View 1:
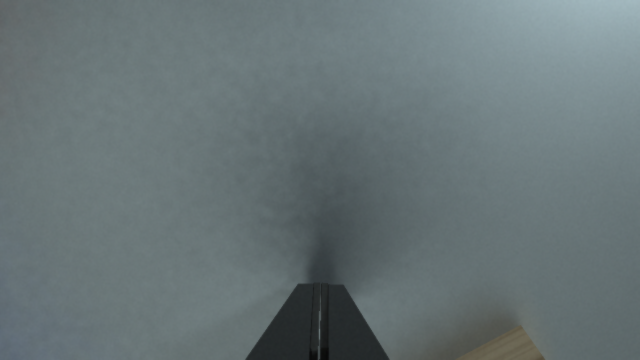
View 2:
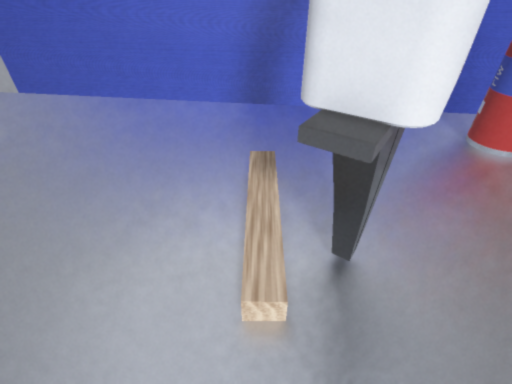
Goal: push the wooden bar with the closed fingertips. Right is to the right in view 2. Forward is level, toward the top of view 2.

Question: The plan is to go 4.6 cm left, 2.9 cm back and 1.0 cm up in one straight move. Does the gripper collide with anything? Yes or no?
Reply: Yes
